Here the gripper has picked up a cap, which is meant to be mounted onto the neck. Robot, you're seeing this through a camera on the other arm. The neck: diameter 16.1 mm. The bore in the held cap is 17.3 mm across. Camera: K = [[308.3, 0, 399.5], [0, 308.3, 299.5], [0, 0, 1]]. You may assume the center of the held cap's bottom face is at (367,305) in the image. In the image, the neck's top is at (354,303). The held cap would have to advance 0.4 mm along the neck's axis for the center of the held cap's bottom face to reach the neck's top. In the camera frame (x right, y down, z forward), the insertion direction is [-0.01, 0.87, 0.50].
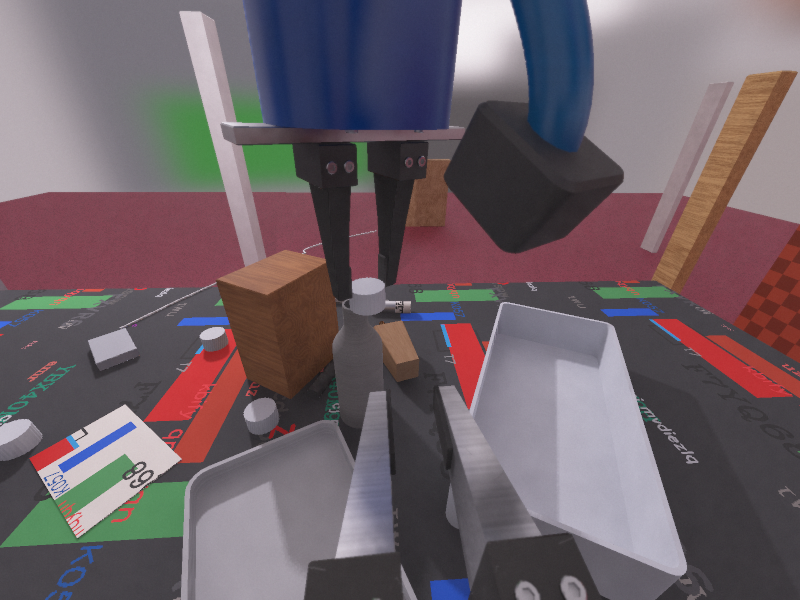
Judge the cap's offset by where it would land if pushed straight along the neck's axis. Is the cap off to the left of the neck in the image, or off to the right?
It's off to the right.

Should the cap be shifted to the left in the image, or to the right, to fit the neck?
It should be shifted to the left.

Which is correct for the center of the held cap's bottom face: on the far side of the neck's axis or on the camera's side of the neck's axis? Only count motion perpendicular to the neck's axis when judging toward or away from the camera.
Camera's side

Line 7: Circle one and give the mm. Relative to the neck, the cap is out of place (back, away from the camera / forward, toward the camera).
Forward, toward the camera, 4 mm
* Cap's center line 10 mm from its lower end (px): (366,291)
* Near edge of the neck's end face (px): (354,310)
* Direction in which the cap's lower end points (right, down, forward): [0.00, 0.86, 0.51]
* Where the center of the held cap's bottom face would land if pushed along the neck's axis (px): (367,306)
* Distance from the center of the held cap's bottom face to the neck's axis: 9 mm
